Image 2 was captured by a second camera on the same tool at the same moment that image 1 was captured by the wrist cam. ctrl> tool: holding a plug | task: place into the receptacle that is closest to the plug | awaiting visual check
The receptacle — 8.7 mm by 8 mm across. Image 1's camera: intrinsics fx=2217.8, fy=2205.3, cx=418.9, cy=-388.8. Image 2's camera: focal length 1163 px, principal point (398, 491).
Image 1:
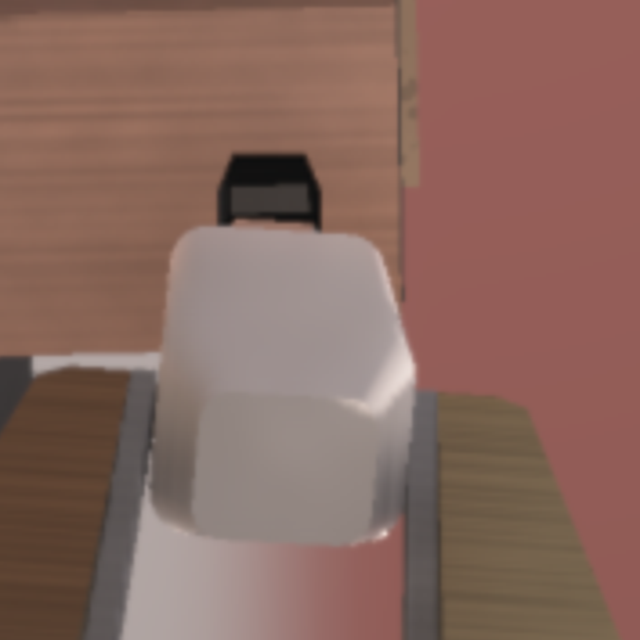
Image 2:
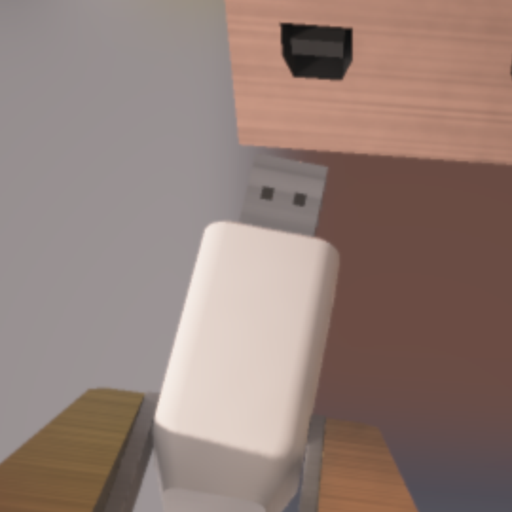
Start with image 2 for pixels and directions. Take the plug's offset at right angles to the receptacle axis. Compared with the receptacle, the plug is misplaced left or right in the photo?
Left
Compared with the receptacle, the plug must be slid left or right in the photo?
Right
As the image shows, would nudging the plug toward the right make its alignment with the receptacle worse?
No
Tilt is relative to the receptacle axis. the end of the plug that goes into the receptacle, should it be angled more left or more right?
left
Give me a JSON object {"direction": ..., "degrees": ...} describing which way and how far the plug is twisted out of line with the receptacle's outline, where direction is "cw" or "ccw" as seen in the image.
{"direction": "cw", "degrees": 6}
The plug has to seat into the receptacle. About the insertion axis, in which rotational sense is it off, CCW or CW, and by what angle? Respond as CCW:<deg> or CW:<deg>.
CW:6
